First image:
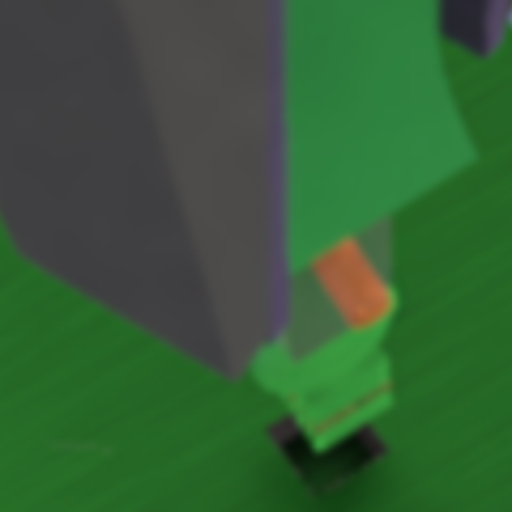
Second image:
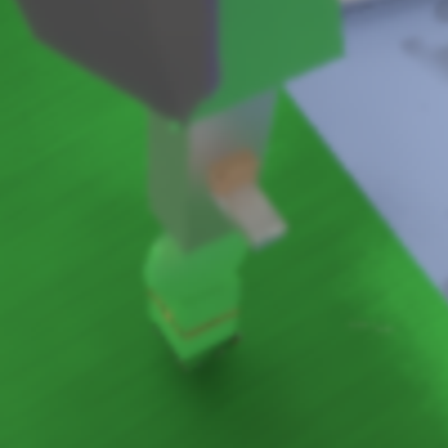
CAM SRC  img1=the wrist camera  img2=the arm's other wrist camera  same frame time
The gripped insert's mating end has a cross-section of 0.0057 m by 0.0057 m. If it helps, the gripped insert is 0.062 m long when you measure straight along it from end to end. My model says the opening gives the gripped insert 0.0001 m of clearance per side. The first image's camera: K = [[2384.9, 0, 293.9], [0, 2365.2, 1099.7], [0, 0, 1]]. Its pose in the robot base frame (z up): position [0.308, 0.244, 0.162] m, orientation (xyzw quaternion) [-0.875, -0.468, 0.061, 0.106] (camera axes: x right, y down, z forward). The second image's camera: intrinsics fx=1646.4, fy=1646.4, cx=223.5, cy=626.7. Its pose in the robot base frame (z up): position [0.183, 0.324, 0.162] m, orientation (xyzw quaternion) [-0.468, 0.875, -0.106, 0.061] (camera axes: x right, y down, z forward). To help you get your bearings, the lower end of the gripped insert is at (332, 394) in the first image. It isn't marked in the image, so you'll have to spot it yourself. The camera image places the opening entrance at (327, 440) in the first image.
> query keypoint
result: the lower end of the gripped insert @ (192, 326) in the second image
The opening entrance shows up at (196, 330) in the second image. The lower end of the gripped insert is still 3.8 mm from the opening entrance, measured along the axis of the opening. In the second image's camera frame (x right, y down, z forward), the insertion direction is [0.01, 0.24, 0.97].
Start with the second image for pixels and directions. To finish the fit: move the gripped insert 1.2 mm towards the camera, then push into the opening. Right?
Not yet. That move goes the wrong way. Tilt the gripped insert's tail end 5 degrees left and 10 degrees towards the camera, pivoting on its tip. Twist it 2 degrees counterclockwise, as seen from its tail end. Move the gripped insert 1.2 mm away from the camera. Then push it straight in.
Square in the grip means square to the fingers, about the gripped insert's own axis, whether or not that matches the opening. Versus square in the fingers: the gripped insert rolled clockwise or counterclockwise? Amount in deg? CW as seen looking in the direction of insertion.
clockwise, 25 degrees
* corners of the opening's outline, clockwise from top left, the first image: (266, 429), (339, 386), (388, 450), (315, 495)
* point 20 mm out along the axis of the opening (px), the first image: (329, 268)
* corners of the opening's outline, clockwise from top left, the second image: (153, 323), (205, 291), (239, 338), (187, 371)
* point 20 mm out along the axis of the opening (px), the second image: (191, 230)
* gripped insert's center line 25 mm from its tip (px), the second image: (206, 144)
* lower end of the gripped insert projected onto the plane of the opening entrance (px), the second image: (193, 343)
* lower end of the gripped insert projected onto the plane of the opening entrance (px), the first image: (332, 423)
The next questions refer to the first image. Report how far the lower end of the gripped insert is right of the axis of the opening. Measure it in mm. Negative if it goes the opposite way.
+0.3
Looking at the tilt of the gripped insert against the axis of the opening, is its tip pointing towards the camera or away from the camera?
away
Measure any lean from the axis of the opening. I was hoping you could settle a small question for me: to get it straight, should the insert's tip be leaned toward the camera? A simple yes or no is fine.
Yes
